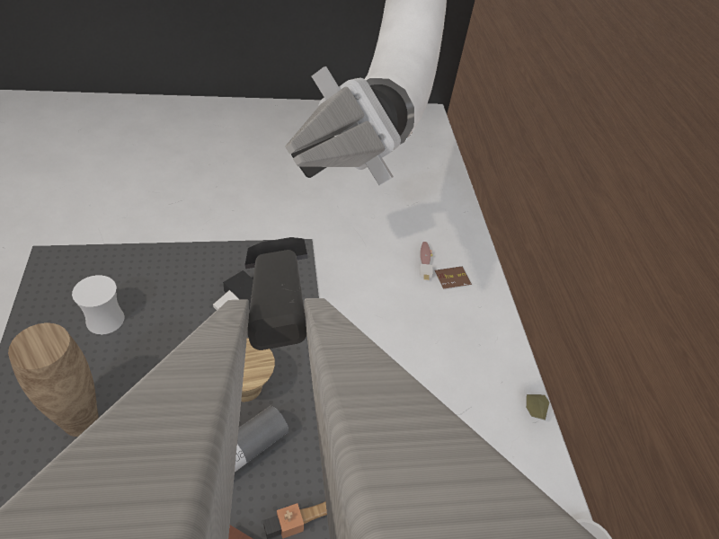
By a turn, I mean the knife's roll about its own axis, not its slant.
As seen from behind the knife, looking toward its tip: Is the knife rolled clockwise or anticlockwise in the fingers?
Anticlockwise
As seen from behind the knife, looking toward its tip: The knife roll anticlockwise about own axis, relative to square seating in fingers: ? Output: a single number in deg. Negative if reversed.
10
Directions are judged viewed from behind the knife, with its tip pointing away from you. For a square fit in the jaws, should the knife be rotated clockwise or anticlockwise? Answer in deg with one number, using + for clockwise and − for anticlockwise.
10
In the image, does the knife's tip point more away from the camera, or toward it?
Away
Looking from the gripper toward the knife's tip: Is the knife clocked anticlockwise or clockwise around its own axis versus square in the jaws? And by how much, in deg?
10° anticlockwise
